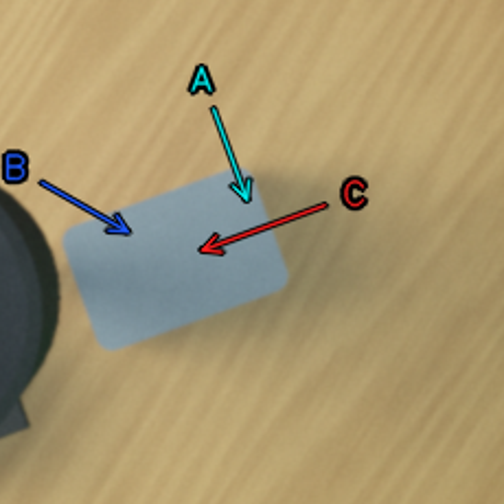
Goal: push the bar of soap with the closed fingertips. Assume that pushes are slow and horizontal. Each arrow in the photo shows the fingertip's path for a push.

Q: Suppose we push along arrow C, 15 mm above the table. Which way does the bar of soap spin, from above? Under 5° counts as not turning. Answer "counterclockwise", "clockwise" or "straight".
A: straight

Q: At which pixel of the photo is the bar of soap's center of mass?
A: (174, 257)

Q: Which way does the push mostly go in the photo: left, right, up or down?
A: left

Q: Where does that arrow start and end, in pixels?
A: From (325, 205) to (202, 250)
